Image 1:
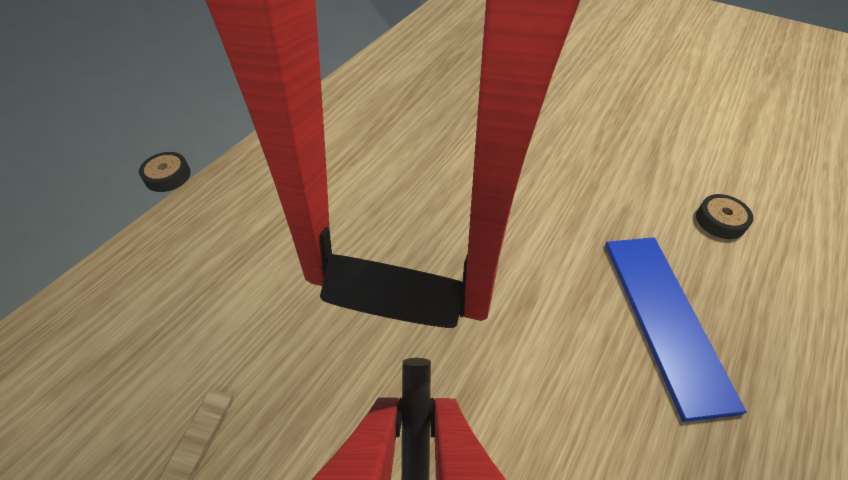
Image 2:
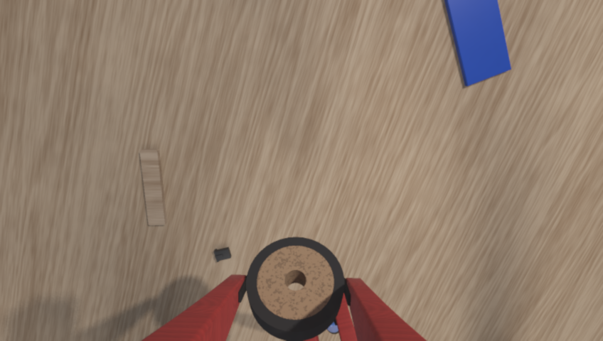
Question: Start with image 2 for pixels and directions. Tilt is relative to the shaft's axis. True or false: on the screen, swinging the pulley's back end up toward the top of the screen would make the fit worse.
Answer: True
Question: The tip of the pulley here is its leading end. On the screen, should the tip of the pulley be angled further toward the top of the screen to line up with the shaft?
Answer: Yes
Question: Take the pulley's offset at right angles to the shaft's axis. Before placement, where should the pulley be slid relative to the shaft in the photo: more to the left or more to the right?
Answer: It should be slid more to the right.
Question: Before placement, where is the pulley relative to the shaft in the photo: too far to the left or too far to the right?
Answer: It's too far to the left.
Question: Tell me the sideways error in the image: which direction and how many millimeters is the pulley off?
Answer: Left, 8.2 mm
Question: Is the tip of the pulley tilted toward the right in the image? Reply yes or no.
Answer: no
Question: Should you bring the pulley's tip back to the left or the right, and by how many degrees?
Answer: The right, 9°
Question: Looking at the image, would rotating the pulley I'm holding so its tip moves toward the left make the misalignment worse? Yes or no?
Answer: Yes
